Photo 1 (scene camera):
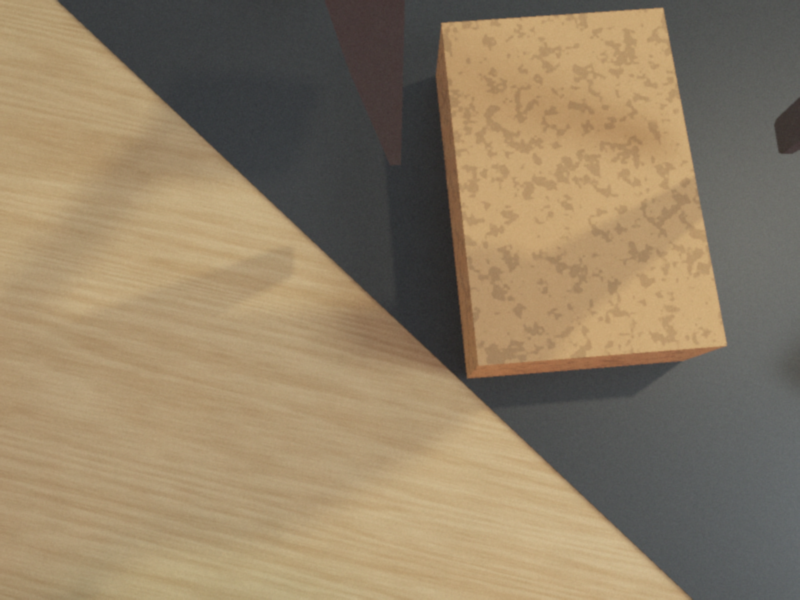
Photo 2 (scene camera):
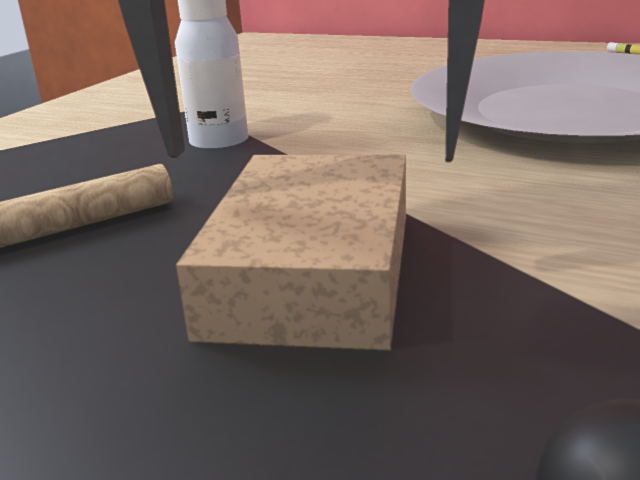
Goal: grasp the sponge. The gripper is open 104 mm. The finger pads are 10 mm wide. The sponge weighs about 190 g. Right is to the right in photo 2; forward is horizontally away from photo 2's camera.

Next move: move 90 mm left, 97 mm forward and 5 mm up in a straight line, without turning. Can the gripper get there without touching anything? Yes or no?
Yes
